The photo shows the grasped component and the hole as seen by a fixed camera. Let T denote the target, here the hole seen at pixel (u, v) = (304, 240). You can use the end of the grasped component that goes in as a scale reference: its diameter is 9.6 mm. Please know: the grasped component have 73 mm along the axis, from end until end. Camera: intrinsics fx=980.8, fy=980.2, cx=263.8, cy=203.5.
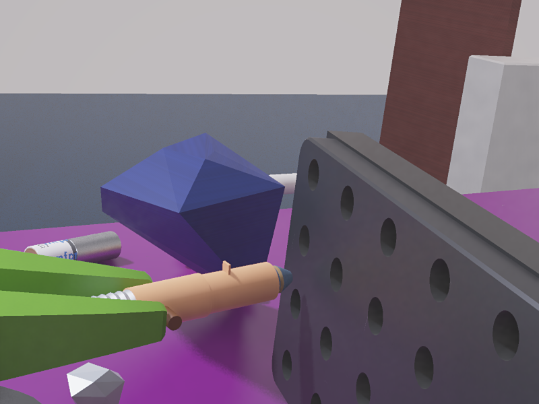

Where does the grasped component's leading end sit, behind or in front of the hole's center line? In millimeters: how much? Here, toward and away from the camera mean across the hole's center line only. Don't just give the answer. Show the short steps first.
Tip at (289, 276), hole at (304, 240)
Gap along the axis ≈ 5.3 mm
Pushed straight in, it lands at (303, 277)
Its miss has a component of 0.2 px toward the viewer
Scale that way ≈ 0.95 px/mm
Offset = 0.2 / 0.95 = 0.2 mm
Final answer: 0.2 mm in front

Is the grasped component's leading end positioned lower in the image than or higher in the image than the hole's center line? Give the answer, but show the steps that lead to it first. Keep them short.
Tip at (289, 276), hole at (304, 240)
Gap along the axis ≈ 5.3 mm
Pushed straight in, it lands at (303, 277)
Its miss has a component of 36.3 px toward the bottom of the picture
Scale that way ≈ 2.87 px/mm
Offset = 36.3 / 2.87 = 12.6 mm
Final answer: lower

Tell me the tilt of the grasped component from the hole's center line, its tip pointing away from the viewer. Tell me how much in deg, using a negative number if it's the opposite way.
14

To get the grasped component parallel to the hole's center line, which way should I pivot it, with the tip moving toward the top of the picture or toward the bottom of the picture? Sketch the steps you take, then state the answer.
Tip at (289, 276)
30 mm back along its center line: (214, 292)
If it were straight, that would be at (205, 275)
The difference has a component of 16.4 px toward the bottom of the picture
At about 2.99 px/mm, that's 16.4 / 2.99 = 5.5 mm
Its tail end leans asin(5.5 / 30) = 11° that way, so its tip points toward the top of the picture
Final answer: down

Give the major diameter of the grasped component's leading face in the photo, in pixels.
12

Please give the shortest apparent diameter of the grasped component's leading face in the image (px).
6

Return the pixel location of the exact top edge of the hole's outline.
(304, 225)

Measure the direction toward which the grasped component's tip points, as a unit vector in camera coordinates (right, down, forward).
[0.84, -0.13, 0.52]

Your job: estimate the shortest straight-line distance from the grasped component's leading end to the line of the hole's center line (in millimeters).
12.7
